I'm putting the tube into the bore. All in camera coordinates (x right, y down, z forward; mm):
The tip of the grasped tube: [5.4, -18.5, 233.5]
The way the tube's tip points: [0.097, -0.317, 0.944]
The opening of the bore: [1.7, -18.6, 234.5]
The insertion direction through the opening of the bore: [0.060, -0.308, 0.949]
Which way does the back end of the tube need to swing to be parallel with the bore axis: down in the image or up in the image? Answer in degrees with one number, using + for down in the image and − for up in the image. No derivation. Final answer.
-1
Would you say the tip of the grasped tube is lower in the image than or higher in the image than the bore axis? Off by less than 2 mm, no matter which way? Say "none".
none
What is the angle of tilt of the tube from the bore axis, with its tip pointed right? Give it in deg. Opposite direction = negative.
+2
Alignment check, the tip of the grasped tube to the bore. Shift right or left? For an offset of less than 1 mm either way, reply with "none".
left
